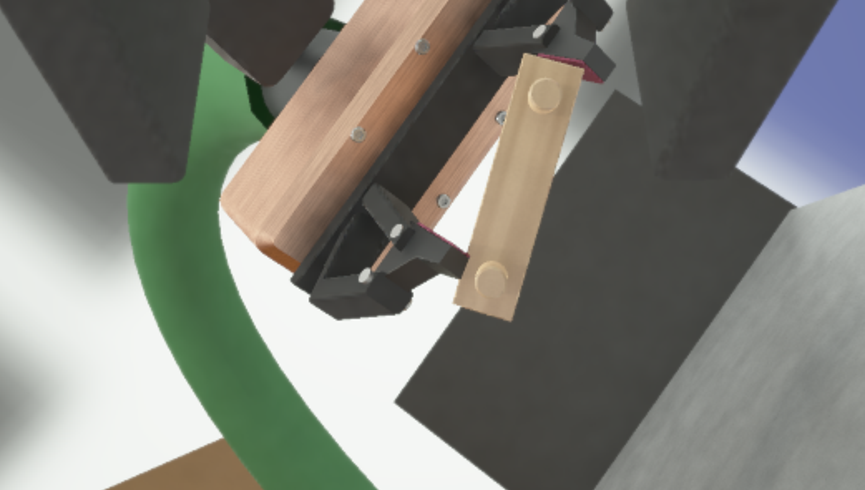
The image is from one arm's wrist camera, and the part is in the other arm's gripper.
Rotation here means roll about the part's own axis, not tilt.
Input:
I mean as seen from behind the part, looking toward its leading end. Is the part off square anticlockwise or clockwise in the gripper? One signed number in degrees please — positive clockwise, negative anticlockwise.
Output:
+19

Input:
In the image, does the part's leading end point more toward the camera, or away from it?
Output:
Toward

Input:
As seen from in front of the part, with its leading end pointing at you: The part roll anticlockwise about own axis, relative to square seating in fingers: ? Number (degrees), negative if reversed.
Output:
+19

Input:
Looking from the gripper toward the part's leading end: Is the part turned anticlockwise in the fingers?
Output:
No
